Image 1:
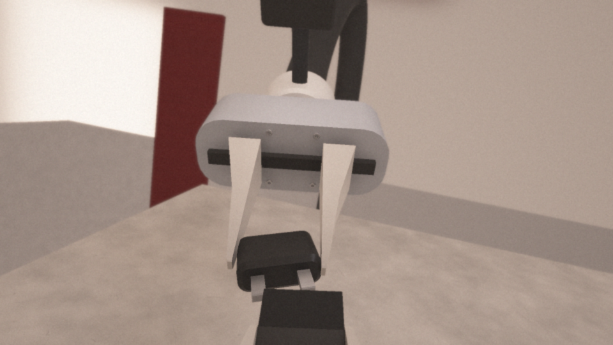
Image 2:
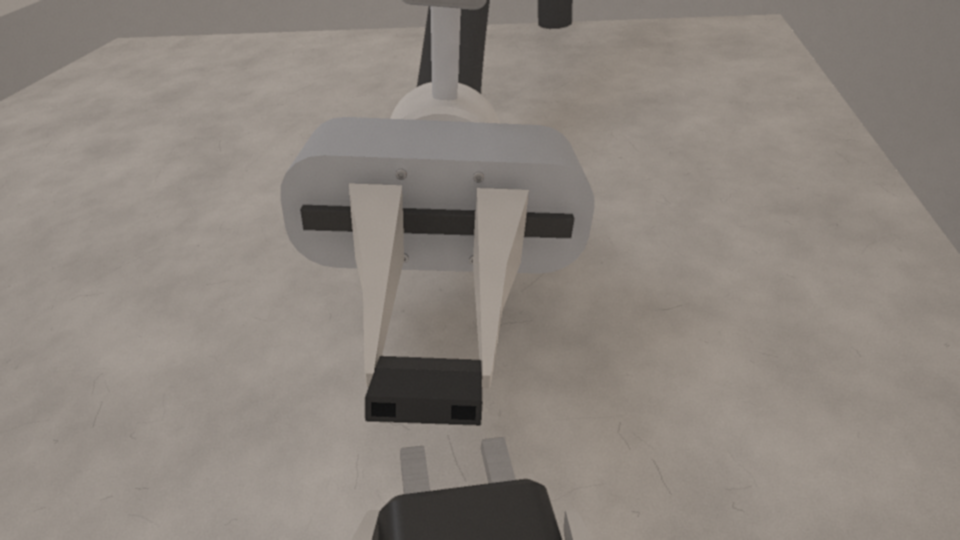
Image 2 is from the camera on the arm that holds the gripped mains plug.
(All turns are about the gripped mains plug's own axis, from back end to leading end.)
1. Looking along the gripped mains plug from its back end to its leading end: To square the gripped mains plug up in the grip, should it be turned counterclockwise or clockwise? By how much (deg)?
counterclockwise, 6°
